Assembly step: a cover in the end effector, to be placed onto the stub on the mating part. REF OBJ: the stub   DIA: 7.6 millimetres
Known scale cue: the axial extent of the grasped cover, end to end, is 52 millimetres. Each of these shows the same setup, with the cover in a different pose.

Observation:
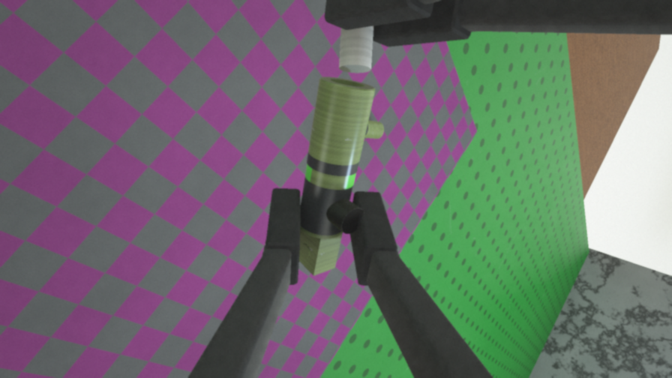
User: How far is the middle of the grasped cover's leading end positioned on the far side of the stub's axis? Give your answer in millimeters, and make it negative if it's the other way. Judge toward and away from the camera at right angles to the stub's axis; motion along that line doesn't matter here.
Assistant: -0.9
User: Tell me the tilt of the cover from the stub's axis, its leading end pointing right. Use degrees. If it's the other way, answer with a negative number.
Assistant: +8
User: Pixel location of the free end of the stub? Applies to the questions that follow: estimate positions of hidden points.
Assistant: (355, 69)

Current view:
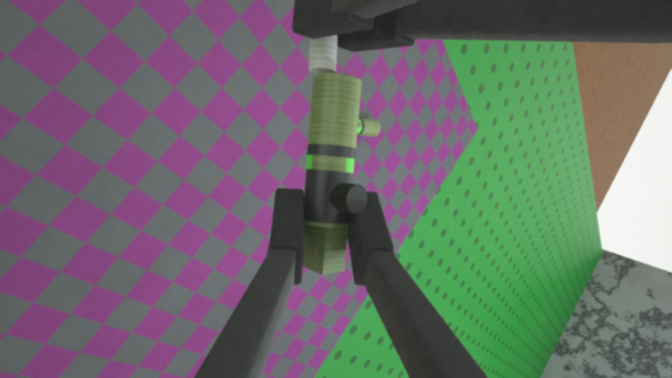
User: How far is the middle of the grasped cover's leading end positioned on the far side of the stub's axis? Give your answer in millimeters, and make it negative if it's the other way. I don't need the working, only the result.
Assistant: -1.9
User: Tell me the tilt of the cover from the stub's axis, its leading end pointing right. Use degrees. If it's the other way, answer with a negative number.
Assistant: +2
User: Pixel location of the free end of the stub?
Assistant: (322, 71)

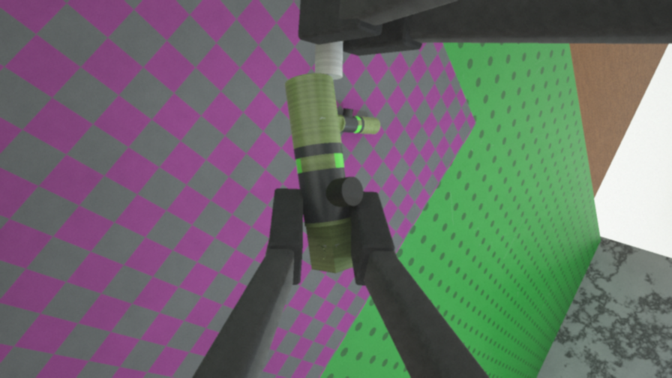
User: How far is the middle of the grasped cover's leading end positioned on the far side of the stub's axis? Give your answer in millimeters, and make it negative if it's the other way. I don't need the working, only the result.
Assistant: 0.0
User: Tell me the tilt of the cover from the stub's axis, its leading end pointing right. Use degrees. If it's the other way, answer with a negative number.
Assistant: -9
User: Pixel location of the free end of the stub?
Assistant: (328, 76)

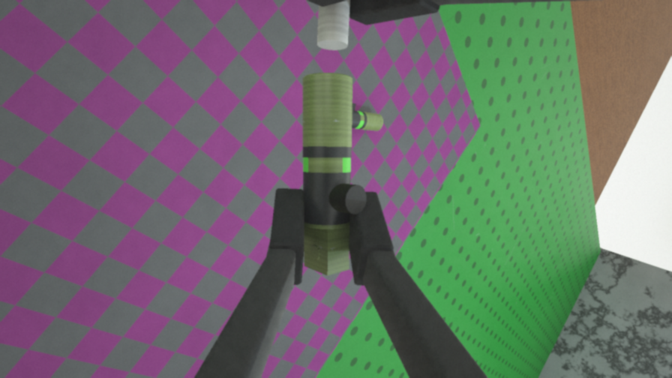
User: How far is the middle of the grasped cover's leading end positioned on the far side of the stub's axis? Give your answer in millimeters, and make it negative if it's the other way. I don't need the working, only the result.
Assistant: +6.6
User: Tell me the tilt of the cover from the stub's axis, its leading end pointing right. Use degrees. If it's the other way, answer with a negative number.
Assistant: -2
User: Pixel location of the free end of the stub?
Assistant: (332, 45)

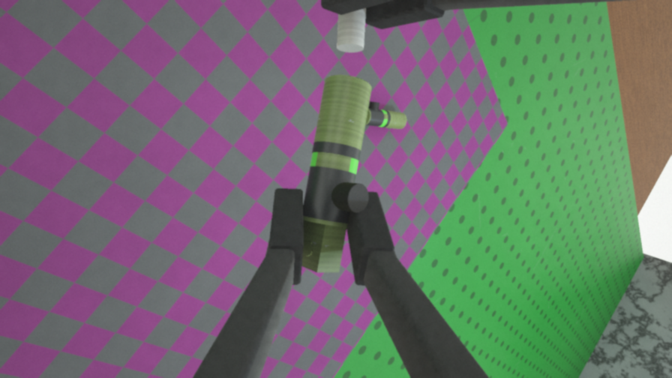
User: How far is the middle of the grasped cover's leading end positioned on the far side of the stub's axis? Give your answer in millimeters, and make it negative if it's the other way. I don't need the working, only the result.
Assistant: 0.0
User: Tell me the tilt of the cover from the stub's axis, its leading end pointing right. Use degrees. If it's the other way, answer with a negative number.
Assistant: +7
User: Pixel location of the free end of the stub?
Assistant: (350, 48)

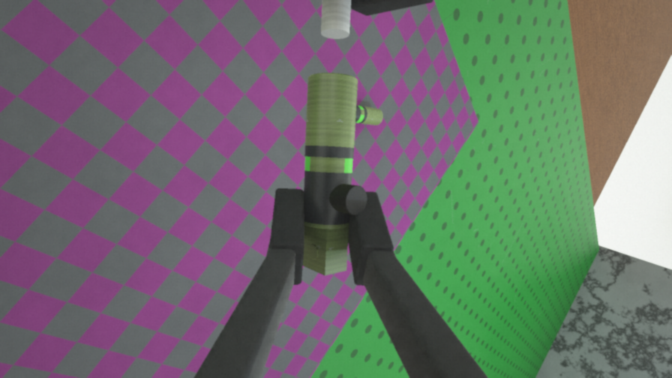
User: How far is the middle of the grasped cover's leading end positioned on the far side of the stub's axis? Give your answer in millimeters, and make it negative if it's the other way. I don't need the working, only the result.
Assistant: 0.0
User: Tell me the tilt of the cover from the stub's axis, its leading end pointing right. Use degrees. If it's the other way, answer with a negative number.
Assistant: 0
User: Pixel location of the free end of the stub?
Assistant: (335, 34)

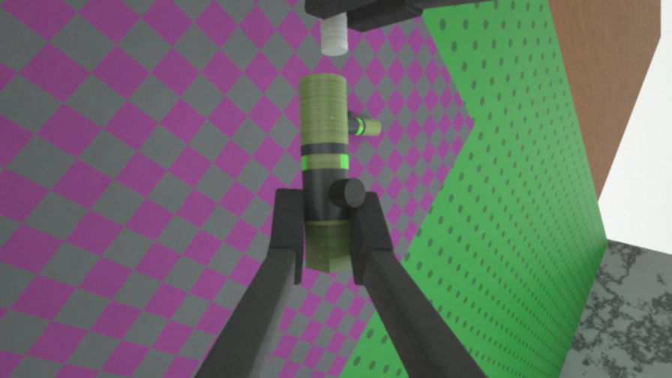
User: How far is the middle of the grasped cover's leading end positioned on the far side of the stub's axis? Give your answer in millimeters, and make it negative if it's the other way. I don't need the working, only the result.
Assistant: -3.5
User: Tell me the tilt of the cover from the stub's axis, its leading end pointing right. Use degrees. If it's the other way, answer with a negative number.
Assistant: 0
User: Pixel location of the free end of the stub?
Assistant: (334, 51)

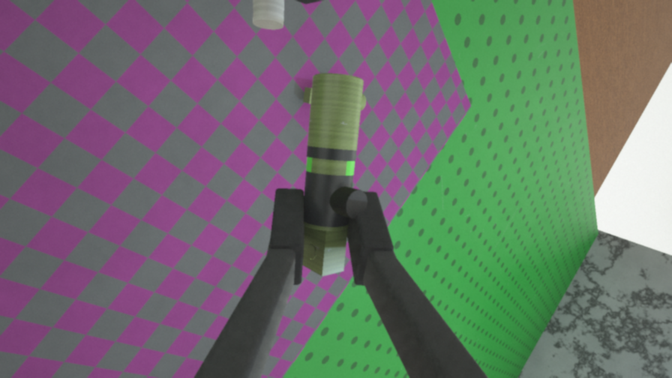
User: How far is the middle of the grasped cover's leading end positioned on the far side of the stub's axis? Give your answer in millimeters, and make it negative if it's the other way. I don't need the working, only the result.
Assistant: +1.0
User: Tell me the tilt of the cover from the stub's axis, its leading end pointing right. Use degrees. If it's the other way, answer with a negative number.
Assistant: +2
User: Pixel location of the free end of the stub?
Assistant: (268, 24)
